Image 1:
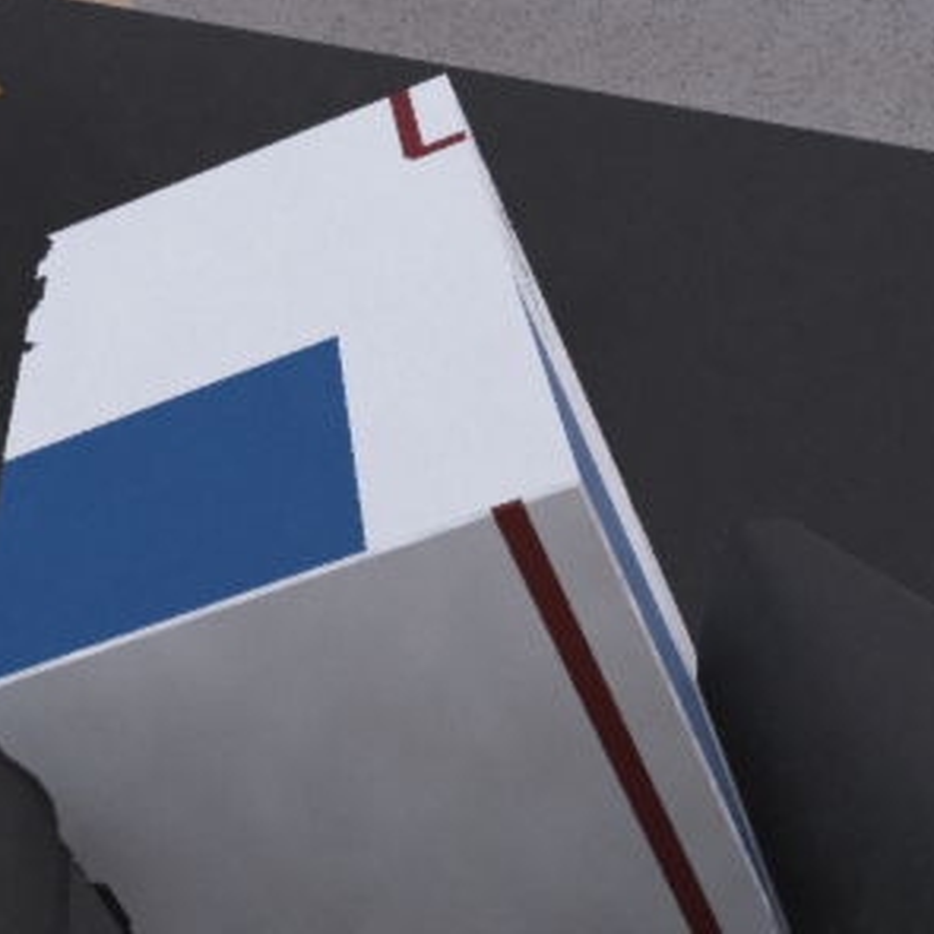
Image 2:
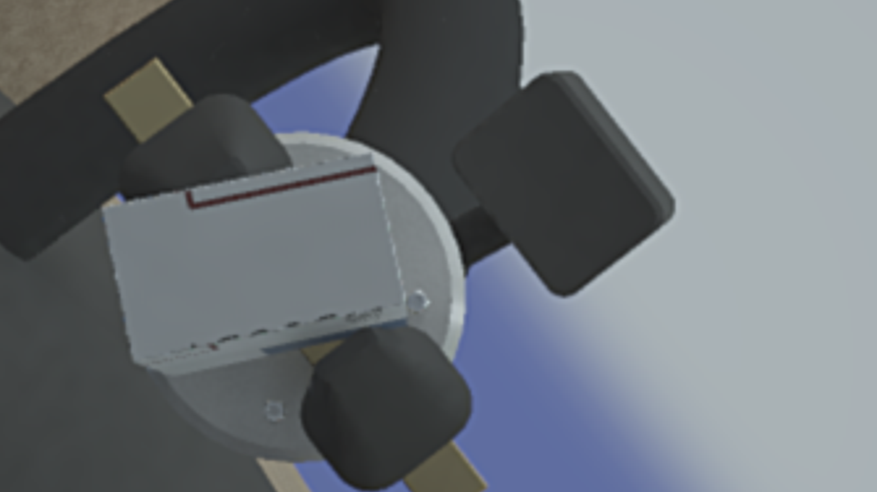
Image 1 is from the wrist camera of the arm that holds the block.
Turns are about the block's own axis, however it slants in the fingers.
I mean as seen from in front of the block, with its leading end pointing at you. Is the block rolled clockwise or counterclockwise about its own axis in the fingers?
clockwise
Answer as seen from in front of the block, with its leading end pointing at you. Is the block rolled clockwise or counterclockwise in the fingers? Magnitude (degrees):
clockwise, 25°
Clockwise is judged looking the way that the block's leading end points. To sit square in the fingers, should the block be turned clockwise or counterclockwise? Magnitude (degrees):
clockwise, 25°
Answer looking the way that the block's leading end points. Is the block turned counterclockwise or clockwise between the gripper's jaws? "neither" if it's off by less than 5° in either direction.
counterclockwise
